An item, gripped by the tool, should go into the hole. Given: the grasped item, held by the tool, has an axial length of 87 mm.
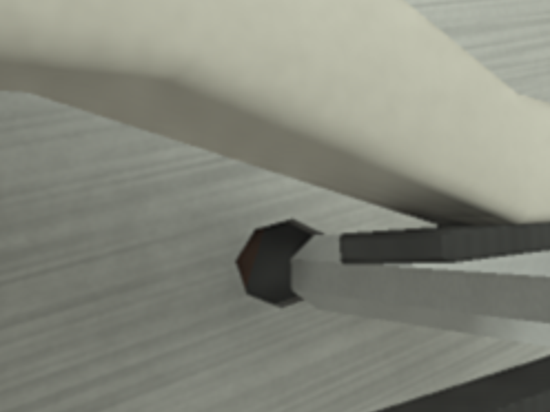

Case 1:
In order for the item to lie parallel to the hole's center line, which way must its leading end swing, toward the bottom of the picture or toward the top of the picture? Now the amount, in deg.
0 deg

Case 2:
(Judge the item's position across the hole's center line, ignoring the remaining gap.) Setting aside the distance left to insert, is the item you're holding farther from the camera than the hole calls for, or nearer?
Farther

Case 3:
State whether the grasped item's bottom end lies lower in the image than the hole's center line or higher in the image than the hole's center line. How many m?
Lower, 0.0006 m

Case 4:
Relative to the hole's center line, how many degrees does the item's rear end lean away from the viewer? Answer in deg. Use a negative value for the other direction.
-6
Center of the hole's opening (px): [286, 263]
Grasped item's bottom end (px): [333, 271]
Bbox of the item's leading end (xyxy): [291, 233, 373, 309]
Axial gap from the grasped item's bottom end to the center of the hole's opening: 0.0085 m
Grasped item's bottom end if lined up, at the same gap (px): [314, 265]
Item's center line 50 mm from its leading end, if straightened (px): [543, 288]
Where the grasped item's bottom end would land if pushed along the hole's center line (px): [306, 268]
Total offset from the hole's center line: 0.0030 m
